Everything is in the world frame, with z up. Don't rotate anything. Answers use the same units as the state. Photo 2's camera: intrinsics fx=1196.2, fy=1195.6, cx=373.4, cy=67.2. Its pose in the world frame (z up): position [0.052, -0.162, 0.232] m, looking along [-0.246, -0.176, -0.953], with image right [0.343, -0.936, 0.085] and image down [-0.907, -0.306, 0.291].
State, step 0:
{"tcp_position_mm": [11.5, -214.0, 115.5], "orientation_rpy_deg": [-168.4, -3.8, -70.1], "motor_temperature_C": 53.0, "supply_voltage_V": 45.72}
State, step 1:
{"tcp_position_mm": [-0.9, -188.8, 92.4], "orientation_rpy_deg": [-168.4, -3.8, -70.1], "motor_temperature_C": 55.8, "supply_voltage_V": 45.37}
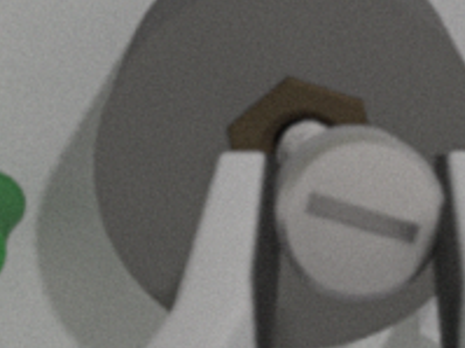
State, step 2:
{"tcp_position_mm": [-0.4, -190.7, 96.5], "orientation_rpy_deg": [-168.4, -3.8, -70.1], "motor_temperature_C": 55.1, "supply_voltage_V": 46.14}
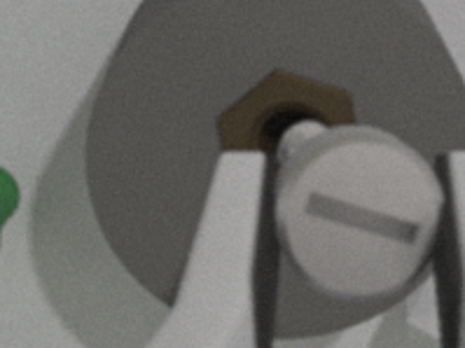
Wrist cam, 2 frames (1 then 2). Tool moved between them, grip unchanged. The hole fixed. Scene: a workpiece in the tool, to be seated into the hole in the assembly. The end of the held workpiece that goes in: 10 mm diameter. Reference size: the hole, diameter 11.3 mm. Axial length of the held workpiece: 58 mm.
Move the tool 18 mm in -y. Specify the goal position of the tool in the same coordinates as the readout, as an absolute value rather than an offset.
[-0.4, -208.7, 96.5]
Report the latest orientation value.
[-168.4, -3.8, -70.1]
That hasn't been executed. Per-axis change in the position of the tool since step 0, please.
[-11.9, 23.3, -19.0]
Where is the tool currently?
[-0.4, -190.7, 96.5]
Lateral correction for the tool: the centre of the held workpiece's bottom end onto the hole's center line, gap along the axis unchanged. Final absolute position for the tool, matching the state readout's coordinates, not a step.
[-5.5, -189.9, 96.5]
